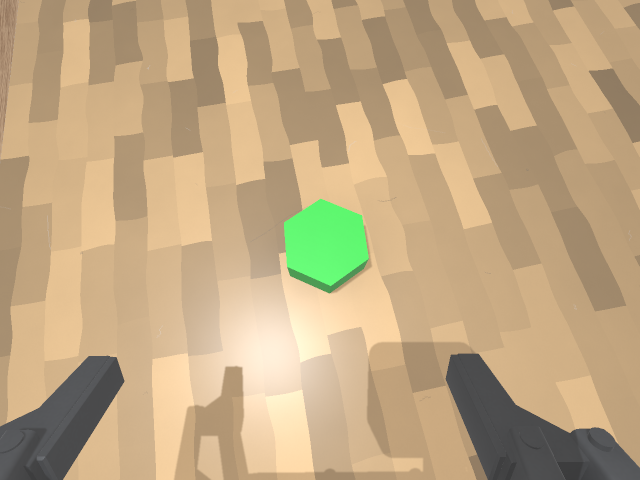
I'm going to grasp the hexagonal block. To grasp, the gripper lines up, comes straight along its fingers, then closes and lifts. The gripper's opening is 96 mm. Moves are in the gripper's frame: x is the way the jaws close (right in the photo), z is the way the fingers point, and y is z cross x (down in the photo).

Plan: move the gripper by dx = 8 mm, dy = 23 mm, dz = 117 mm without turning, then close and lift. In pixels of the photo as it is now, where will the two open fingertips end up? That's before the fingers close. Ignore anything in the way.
(238, 253) and (390, 252)

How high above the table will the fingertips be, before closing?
14 mm

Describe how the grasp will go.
It's held firmly, and lifts cleanly.

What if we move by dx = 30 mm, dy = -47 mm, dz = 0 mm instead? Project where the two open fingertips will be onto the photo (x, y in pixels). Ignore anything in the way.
(199, 219) and (606, 217)

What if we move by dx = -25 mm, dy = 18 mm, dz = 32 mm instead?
(110, 341) and (351, 340)
